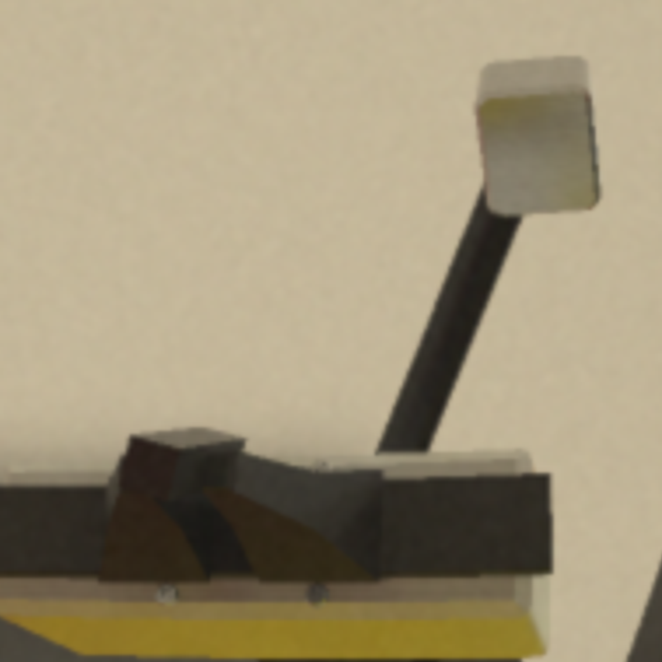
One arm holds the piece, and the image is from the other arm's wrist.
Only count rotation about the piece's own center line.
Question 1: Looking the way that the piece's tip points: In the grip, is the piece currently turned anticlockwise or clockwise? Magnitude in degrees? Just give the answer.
15.8° anticlockwise

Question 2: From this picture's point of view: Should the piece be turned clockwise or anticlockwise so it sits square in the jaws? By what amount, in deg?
15.8° anticlockwise

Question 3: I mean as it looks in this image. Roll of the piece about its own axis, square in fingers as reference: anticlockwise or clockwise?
clockwise

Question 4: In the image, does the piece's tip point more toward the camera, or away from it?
toward
